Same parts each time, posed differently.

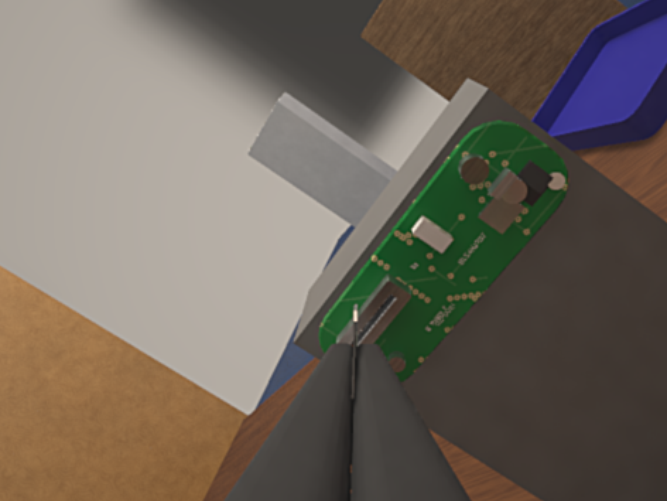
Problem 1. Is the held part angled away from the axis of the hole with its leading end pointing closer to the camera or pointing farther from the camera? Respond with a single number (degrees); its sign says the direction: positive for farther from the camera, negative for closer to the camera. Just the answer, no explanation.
0

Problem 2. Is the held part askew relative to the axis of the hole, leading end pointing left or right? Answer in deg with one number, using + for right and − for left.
-2

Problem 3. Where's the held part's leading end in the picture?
(355, 334)

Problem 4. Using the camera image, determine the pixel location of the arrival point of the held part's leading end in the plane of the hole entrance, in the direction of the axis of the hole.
(356, 328)

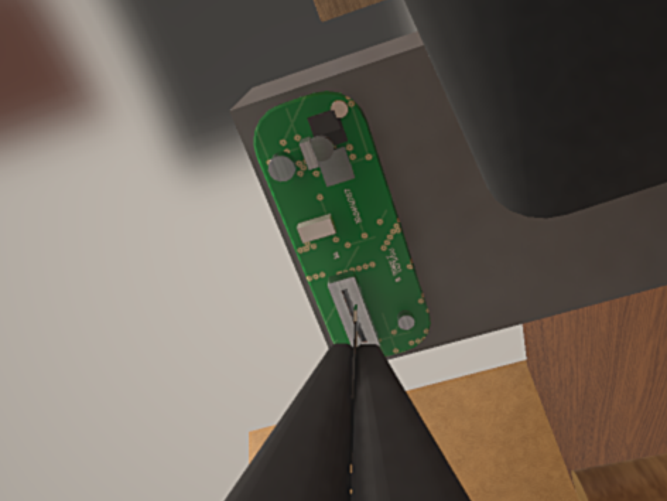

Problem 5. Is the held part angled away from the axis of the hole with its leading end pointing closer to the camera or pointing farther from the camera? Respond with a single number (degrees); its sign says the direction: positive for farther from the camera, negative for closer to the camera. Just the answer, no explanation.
4

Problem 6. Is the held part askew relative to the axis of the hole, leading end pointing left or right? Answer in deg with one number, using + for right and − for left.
1

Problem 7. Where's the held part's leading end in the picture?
(355, 334)

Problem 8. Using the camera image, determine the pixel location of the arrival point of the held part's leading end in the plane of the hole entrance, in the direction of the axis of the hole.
(355, 308)

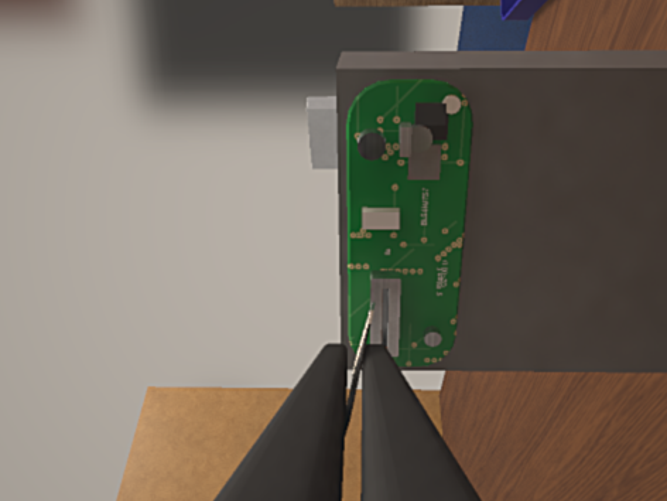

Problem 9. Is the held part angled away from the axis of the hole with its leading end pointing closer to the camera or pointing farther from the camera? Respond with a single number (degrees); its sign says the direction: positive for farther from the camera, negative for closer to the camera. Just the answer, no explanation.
-4

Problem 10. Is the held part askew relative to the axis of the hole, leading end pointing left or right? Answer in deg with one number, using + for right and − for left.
8

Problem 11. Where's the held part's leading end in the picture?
(366, 328)

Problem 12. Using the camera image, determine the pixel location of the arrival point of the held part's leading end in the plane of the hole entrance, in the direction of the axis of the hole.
(366, 317)

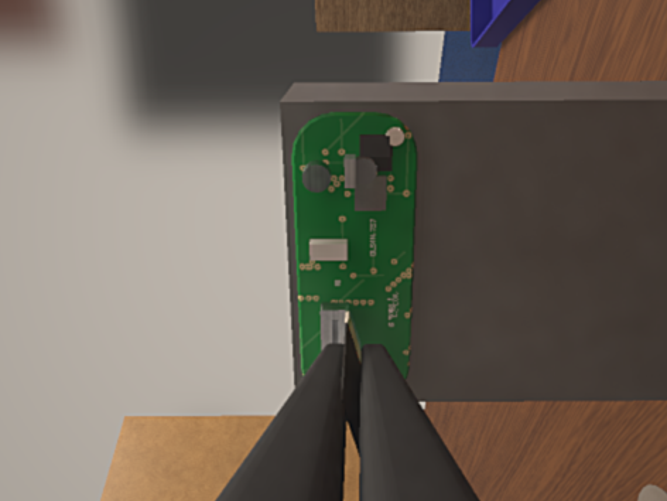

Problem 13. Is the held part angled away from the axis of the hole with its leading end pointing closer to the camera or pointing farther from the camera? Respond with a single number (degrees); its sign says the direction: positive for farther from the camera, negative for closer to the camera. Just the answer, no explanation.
2

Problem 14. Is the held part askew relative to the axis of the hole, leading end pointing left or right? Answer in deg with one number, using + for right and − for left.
2

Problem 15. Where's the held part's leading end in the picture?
(356, 334)

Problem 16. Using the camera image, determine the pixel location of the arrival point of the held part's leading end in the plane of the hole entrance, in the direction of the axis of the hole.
(356, 333)

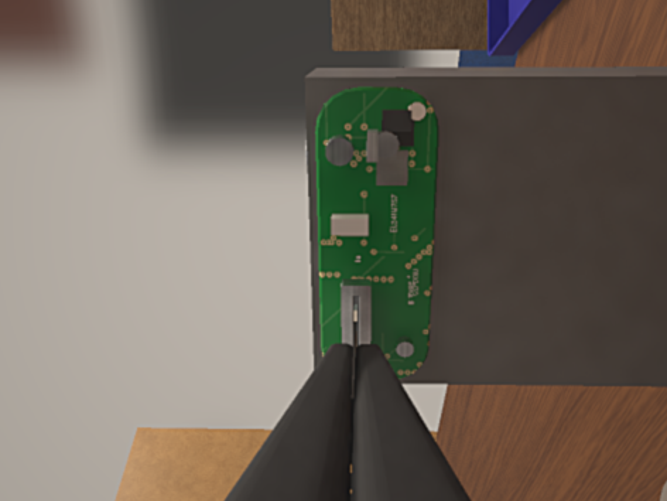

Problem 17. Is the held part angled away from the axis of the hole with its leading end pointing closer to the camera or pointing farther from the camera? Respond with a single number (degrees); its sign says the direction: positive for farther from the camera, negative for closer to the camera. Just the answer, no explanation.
0

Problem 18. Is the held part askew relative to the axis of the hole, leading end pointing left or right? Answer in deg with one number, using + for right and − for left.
0

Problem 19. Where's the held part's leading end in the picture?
(355, 334)

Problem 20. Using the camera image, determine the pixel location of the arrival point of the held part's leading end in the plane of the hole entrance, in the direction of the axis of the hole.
(356, 327)

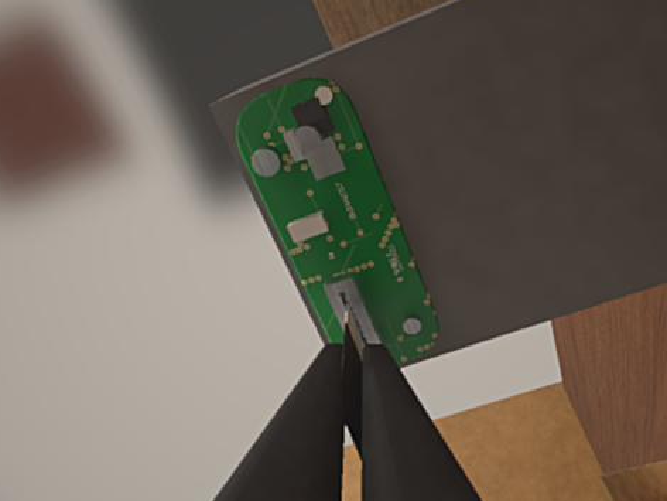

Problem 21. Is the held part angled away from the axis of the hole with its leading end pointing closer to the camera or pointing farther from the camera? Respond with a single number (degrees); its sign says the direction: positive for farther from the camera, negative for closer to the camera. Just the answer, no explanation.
-1

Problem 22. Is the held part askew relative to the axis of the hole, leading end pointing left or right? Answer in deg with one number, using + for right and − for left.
0

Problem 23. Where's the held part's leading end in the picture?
(357, 332)

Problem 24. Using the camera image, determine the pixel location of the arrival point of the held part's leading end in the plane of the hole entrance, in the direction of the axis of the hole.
(358, 328)

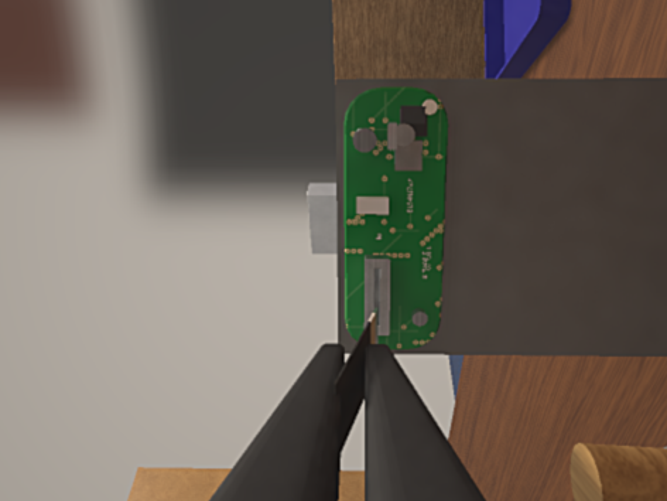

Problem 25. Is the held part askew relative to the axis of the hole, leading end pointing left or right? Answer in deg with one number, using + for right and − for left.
13

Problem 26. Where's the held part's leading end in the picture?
(376, 339)

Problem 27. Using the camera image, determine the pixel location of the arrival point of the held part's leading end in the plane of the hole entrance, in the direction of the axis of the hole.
(374, 302)

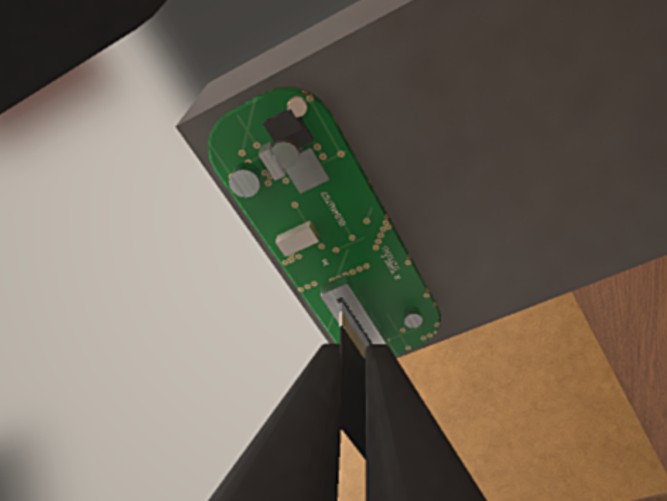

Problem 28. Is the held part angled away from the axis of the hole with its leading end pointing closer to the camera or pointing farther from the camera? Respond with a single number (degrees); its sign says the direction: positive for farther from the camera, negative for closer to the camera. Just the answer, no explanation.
0

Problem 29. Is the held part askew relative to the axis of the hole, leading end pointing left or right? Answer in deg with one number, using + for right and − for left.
0

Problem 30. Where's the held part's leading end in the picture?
(356, 326)

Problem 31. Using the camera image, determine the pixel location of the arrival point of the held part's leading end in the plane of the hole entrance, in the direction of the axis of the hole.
(356, 323)
